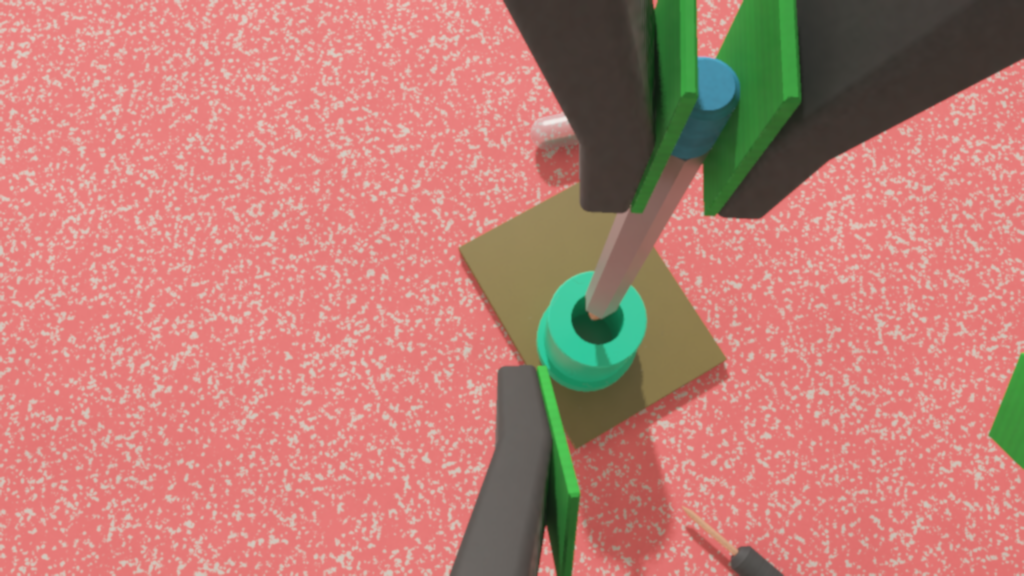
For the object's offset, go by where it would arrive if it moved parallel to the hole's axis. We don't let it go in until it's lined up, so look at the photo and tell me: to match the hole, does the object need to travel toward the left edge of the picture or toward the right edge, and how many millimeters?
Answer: Toward the right edge, 1.6 mm
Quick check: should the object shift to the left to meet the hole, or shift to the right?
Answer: It should shift to the right.
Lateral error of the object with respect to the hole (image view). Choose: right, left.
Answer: Left
